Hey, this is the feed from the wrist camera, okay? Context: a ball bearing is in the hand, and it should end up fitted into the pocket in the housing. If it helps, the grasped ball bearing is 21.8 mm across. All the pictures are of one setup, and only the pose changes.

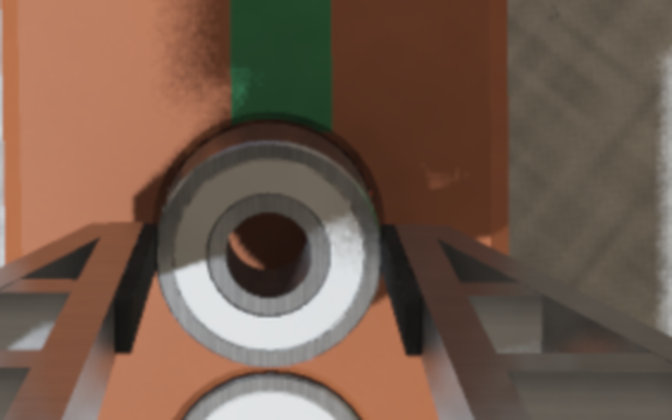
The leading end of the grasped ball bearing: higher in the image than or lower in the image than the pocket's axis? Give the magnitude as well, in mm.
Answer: 0 mm
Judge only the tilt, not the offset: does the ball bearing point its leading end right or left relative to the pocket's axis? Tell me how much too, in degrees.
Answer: 0°
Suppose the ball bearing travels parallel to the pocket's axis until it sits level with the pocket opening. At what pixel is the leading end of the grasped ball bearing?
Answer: (268, 227)

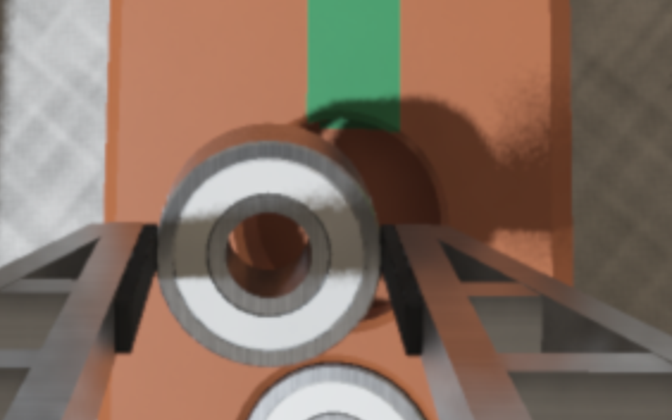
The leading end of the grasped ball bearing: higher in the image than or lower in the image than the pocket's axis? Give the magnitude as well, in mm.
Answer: 0 mm
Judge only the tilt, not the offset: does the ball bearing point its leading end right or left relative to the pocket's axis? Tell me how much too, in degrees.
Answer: Left, 10°
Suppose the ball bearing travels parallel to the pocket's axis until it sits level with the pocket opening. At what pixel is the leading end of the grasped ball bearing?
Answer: (287, 218)

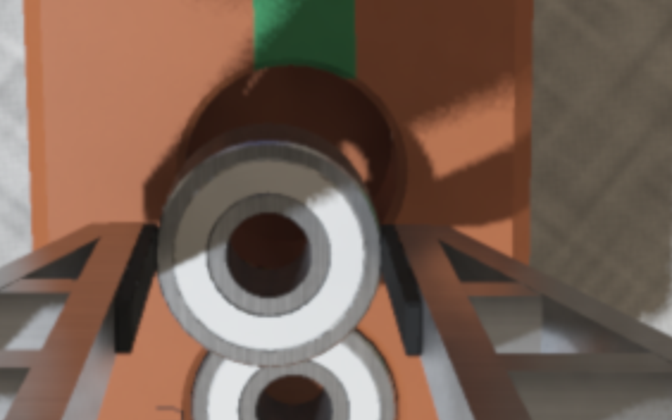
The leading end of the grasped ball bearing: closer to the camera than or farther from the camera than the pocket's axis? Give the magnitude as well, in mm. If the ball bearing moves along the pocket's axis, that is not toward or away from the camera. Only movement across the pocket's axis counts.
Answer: Farther, 5 mm
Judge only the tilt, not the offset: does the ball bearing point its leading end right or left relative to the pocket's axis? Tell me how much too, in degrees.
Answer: Left, 1°
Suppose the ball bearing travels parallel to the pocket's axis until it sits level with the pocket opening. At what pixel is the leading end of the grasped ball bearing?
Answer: (269, 222)
